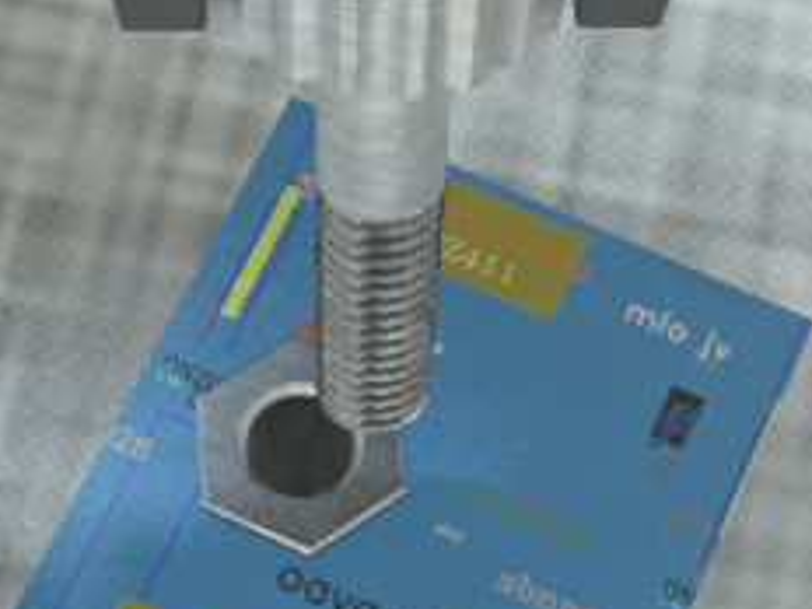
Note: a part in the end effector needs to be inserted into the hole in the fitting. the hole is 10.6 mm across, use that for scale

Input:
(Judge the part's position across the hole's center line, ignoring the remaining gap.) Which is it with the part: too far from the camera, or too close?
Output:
Too close to the camera, 0.9 mm.
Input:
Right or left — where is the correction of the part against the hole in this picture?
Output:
Left
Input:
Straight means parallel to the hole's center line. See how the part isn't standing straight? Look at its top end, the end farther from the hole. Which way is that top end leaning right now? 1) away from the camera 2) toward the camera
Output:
1
